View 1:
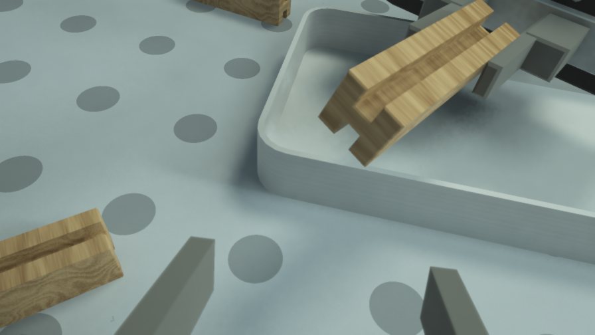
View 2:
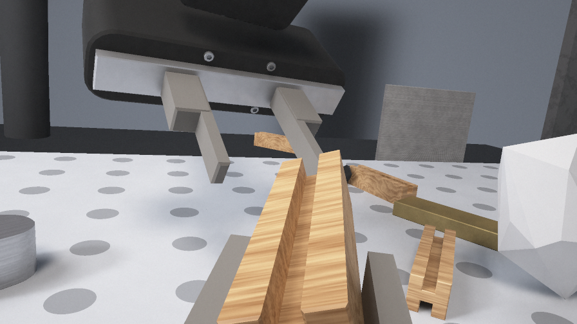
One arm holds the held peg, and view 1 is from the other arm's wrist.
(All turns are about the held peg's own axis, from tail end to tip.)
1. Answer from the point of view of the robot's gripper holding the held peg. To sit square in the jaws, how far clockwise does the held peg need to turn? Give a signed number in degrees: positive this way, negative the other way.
19

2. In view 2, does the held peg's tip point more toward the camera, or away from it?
Away

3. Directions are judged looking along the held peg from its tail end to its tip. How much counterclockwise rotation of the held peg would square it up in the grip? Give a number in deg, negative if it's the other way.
-19
